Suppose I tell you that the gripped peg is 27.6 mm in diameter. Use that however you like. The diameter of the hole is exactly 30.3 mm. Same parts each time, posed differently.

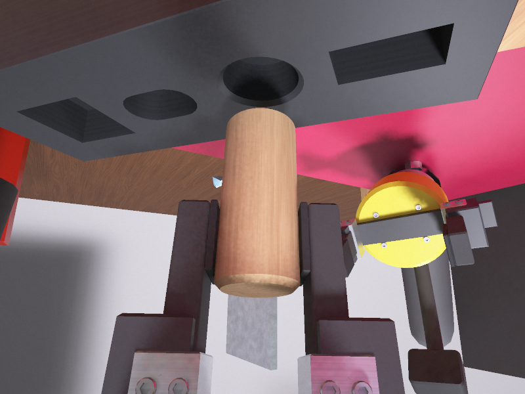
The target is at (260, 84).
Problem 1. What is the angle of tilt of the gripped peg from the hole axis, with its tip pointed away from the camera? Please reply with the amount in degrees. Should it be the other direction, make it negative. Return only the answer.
12
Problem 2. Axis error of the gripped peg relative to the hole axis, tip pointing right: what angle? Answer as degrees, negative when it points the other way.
1
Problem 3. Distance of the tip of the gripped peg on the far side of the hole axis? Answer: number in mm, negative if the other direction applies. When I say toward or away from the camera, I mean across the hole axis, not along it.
6
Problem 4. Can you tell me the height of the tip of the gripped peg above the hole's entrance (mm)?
16 mm

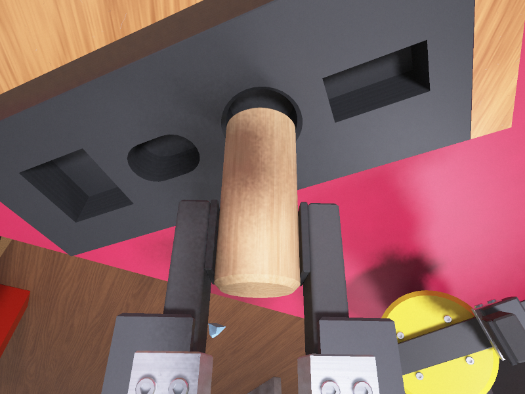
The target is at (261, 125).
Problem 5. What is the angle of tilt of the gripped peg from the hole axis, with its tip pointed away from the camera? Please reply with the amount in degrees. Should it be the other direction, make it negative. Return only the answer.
-20
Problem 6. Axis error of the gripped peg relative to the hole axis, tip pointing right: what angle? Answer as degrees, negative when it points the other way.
2
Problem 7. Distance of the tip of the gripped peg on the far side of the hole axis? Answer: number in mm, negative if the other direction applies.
-3
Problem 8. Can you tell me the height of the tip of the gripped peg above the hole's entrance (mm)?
6 mm

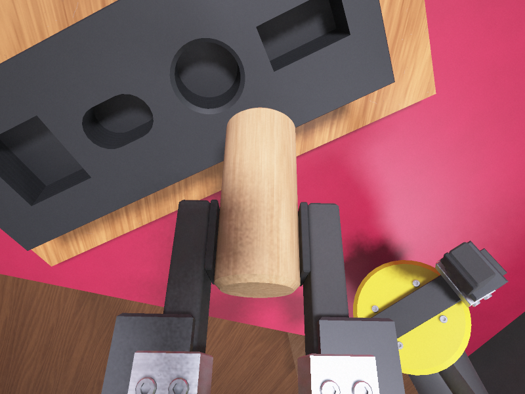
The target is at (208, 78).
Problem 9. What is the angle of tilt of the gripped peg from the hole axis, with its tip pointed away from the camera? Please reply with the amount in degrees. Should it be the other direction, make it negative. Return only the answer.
-28
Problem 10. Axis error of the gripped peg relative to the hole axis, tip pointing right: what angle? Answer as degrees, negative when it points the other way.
12
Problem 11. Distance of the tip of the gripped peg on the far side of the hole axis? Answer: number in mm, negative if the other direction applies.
14
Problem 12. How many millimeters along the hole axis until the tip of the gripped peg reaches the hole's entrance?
Can't tell exactly from nearly end-on: roughly 30 to 48 mm. A side view would help.

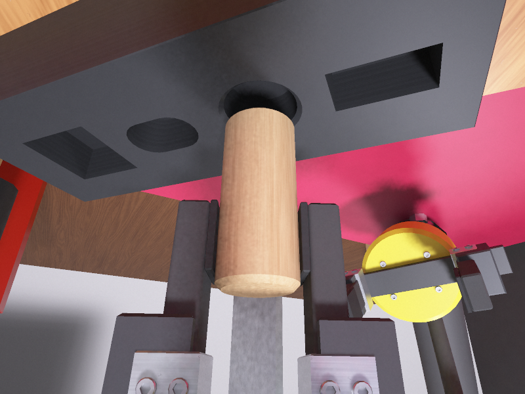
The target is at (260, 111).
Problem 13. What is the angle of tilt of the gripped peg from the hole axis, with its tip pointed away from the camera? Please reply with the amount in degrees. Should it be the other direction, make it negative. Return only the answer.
0
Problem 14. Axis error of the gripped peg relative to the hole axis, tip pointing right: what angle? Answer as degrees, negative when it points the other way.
-1
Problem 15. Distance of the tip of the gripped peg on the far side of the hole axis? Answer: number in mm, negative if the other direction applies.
1
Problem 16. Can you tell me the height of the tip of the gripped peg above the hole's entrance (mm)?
7 mm

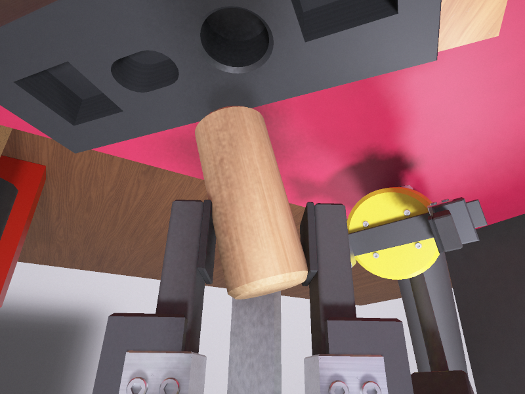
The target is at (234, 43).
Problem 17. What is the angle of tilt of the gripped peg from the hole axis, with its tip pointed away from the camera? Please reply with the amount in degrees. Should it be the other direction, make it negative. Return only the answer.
-3
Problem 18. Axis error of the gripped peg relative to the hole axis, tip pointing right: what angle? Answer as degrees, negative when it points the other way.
-16
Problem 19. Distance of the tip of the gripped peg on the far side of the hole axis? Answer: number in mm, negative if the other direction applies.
4
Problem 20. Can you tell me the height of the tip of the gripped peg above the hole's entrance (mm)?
42 mm

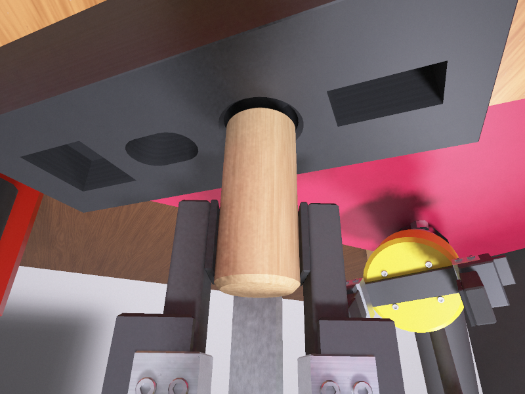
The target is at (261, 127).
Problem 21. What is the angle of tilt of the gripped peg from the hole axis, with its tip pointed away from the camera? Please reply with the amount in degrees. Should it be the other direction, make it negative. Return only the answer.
0
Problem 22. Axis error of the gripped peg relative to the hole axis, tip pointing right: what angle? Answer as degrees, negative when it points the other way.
0
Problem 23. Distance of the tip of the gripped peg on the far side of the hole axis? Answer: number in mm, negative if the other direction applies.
0
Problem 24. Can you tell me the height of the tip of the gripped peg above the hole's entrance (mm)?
0 mm

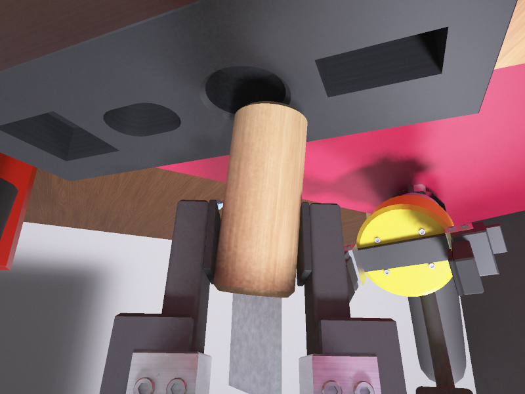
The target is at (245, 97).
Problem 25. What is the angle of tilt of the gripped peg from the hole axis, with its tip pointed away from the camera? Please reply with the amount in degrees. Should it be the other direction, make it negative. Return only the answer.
-6
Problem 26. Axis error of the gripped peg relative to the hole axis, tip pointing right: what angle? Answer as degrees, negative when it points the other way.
4
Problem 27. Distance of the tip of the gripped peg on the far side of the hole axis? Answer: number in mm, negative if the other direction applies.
3
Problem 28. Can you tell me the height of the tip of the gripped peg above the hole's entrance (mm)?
6 mm

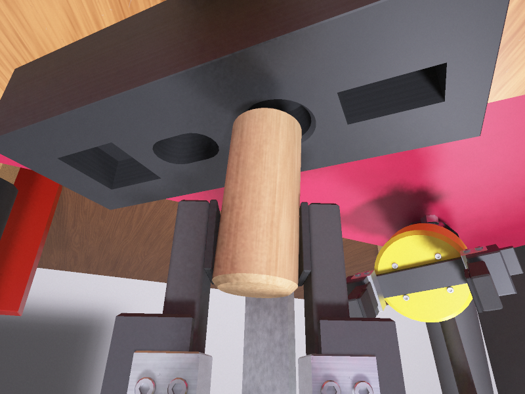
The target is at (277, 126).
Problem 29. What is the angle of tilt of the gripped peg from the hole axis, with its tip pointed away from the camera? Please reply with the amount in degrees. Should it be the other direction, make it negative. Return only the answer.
0
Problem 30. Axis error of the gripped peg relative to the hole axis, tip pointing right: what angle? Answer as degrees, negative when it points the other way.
3
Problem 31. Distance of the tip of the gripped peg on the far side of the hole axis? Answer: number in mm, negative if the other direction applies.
-10
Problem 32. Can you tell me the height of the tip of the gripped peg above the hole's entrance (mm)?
9 mm
